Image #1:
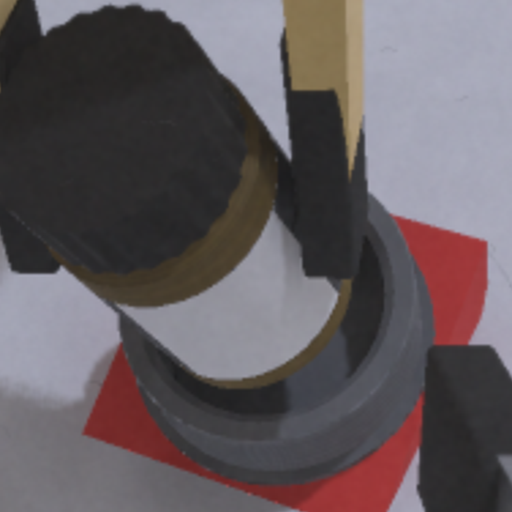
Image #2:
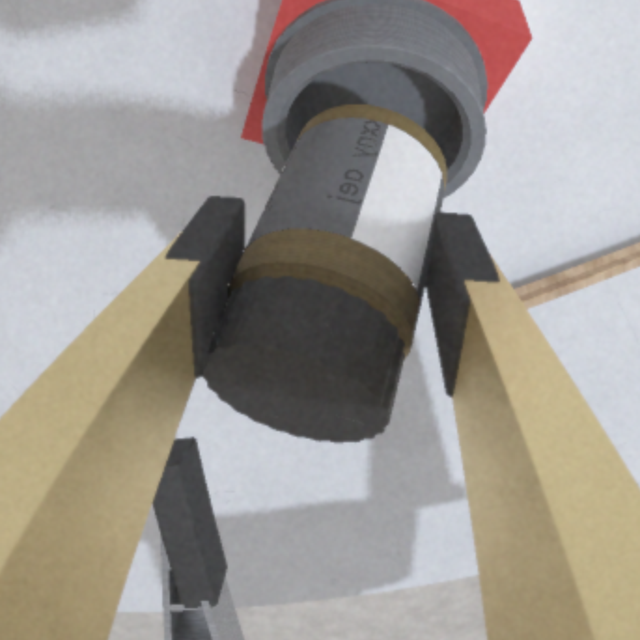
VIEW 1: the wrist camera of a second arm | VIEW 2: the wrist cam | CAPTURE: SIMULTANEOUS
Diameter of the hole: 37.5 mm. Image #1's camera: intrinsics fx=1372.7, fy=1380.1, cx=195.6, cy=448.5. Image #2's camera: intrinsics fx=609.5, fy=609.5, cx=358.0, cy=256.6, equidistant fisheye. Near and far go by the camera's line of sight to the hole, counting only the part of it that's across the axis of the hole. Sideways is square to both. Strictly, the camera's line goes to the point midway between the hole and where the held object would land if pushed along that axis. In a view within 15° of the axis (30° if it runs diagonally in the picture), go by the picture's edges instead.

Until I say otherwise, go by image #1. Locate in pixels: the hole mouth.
x=263, y=296
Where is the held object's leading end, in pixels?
x=256, y=295
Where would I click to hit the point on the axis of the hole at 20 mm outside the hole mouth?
x=239, y=244
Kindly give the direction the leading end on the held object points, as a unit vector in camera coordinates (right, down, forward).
[0.39, 0.28, 0.88]
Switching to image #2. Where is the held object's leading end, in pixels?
x=372, y=161
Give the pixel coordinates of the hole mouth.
x=373, y=141
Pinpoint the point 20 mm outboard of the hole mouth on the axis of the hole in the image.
x=370, y=212
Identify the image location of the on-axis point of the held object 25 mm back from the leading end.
x=341, y=251
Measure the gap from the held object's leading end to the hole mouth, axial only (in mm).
4.4
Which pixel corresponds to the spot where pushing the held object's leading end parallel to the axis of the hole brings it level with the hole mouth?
x=372, y=147
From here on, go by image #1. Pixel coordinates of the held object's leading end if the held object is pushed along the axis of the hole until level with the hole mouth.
x=261, y=306
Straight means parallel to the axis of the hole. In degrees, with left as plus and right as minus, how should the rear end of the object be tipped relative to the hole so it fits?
-9°
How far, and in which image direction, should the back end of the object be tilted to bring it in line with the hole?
9° to the right
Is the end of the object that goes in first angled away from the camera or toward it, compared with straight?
toward
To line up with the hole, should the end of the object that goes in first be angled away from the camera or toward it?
away
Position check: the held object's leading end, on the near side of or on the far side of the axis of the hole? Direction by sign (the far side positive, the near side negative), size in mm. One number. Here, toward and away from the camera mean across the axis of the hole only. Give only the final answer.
-1.3
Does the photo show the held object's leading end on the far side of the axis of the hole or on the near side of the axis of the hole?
near side
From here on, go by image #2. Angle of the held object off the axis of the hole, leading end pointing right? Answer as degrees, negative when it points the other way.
+11
